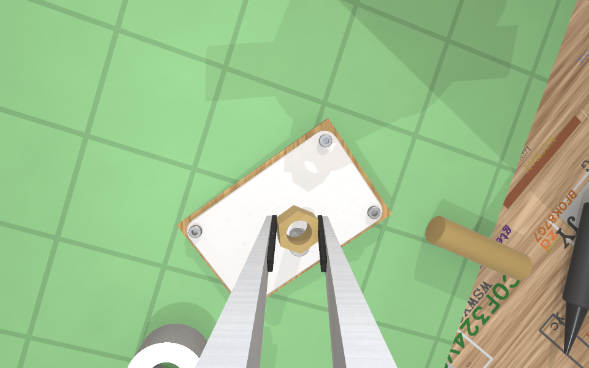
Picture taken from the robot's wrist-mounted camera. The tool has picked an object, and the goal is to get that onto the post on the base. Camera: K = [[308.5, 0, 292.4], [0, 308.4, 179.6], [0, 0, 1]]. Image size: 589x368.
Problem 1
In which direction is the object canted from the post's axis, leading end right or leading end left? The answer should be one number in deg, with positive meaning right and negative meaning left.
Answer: -9
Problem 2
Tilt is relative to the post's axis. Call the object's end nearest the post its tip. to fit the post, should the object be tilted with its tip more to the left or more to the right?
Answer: right
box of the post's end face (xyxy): [289, 237, 309, 256]
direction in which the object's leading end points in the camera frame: [-0.19, -0.21, 0.96]
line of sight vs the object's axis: 24 degrees
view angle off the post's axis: 21 degrees
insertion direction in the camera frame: [-0.03, -0.14, 0.99]
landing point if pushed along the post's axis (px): (294,218)
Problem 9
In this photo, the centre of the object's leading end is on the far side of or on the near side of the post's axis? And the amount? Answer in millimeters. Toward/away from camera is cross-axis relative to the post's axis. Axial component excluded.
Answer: near side, 14 mm
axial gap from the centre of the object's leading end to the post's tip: 11 mm
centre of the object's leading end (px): (295,225)
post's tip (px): (299,247)
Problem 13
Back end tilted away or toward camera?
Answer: away
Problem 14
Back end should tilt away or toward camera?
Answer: toward
